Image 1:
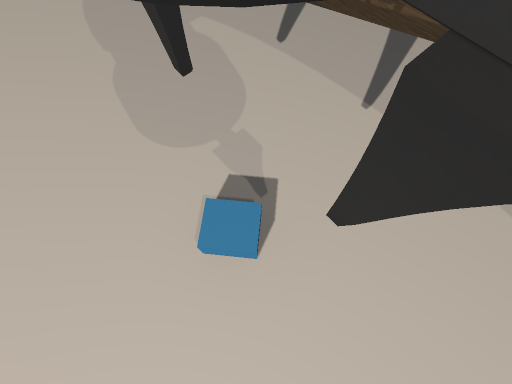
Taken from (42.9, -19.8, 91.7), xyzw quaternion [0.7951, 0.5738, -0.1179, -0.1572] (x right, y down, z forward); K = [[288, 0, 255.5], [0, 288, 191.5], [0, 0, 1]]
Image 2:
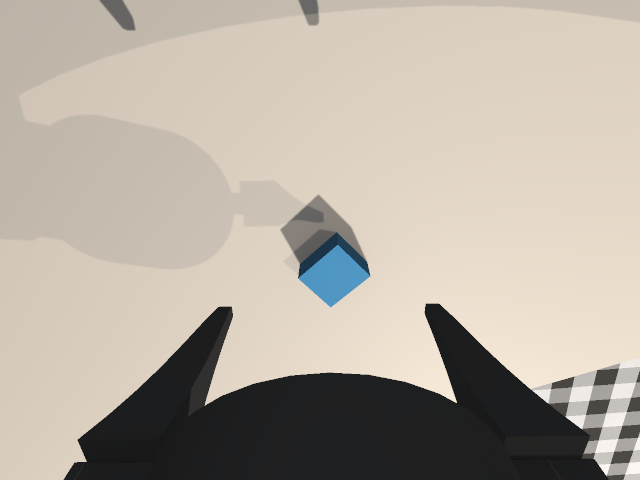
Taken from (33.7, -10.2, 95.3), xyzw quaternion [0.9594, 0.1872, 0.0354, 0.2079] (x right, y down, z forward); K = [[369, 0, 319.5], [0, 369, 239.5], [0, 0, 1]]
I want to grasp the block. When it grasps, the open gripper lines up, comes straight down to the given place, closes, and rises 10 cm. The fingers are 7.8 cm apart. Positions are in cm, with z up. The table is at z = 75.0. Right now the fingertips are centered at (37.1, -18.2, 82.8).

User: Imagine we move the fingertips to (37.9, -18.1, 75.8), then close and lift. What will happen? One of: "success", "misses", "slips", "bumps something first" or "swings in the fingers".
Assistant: slips

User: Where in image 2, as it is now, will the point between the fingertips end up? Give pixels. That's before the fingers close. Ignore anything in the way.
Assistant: (339, 241)
